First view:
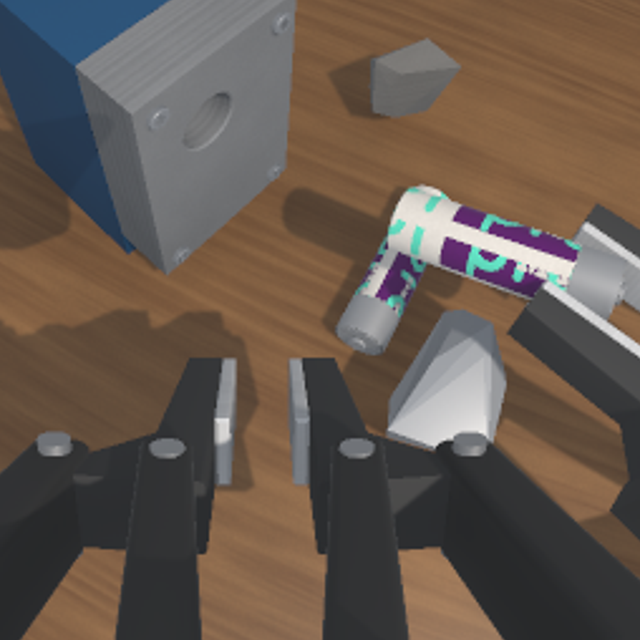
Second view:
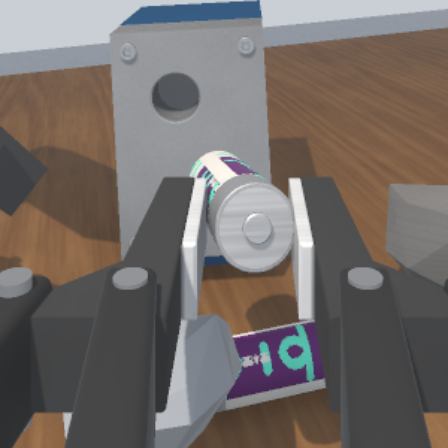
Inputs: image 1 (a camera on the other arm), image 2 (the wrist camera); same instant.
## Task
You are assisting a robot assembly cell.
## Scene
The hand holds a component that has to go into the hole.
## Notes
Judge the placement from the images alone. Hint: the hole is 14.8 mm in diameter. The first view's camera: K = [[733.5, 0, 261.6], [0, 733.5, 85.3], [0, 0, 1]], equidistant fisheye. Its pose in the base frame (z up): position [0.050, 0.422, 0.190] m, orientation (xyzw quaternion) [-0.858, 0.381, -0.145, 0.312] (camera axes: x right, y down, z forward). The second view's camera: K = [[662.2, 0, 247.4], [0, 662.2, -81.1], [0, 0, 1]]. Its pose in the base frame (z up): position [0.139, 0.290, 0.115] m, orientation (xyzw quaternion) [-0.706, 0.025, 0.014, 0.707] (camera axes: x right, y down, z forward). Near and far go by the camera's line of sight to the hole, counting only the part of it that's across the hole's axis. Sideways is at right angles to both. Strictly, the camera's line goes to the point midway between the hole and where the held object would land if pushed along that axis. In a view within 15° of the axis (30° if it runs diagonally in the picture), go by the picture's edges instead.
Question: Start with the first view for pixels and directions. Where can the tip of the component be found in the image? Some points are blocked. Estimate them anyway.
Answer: (400, 217)

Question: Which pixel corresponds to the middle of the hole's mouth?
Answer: (209, 122)

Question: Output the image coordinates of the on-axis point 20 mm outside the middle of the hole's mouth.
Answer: (276, 174)

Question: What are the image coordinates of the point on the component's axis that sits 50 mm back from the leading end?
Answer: (617, 293)

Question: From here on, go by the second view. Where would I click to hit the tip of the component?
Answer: (217, 181)

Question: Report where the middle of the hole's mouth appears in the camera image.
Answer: (175, 98)

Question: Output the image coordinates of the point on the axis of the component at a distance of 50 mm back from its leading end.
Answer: (256, 227)

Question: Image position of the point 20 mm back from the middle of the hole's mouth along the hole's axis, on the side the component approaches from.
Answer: (167, 117)

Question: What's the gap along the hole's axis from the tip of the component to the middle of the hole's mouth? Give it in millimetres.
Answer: 43.9 mm

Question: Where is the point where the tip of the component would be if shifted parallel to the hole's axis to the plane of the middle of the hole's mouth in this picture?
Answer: (224, 125)

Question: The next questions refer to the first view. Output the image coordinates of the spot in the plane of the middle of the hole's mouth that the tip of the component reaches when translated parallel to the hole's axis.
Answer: (254, 110)

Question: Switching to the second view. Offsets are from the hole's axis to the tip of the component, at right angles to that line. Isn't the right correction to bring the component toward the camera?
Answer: Yes

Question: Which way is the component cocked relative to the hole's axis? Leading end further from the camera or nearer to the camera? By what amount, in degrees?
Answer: further, 15°

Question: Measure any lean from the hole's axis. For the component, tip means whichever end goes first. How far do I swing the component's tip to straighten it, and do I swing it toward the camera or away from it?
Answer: 15°, toward the camera

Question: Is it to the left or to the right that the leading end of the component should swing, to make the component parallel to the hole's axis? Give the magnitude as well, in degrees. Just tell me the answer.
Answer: right, 7°
